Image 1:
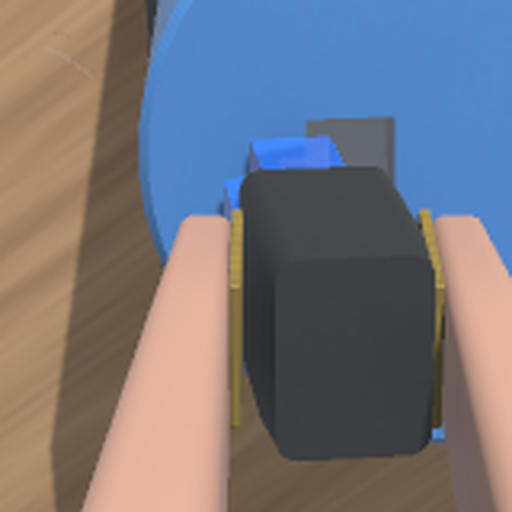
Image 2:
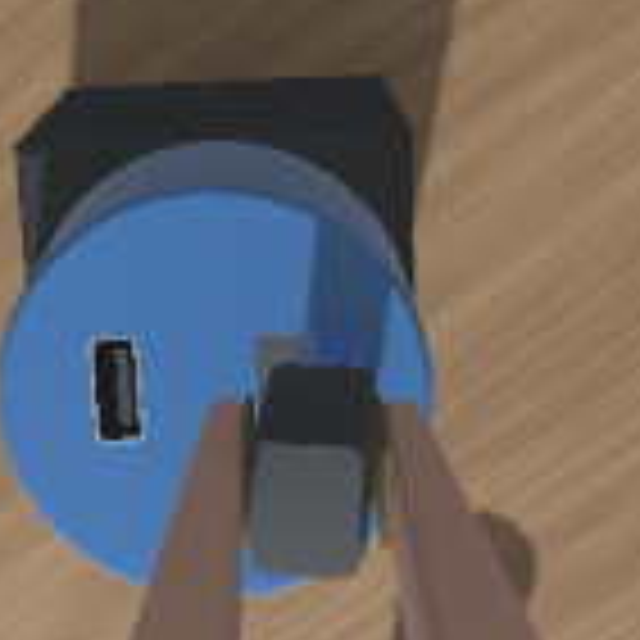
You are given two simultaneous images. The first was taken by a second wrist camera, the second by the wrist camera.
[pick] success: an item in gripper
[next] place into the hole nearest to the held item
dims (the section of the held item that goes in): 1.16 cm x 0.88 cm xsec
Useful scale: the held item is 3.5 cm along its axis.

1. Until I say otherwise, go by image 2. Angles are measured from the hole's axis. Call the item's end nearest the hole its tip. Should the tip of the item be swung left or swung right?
It should be swung left.
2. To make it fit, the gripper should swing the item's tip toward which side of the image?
Left
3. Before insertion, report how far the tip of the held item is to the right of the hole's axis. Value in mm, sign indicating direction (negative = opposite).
5
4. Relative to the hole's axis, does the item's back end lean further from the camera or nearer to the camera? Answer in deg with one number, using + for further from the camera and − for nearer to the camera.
3
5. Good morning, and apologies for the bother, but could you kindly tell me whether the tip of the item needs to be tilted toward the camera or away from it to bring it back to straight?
Away
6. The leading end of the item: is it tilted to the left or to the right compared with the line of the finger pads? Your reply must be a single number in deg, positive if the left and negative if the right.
-7
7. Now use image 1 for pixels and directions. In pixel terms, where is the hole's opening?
(351, 188)
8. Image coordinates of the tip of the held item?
(289, 204)
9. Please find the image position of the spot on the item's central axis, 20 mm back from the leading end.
(323, 286)
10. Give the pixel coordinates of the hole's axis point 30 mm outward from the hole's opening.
(368, 339)
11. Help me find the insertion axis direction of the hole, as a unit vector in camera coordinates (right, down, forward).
[0.00, -0.38, 0.93]
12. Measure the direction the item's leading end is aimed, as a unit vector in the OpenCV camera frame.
[-0.11, -0.32, 0.94]
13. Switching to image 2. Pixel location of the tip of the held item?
(332, 377)
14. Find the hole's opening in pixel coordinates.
(288, 384)
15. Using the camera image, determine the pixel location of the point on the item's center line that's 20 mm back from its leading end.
(318, 448)
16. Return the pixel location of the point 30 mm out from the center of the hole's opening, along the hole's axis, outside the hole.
(293, 482)
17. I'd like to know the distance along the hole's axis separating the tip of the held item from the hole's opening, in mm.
1
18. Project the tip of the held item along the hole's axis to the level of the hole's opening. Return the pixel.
(332, 375)
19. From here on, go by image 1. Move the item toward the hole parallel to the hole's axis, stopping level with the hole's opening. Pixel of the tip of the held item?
(289, 201)
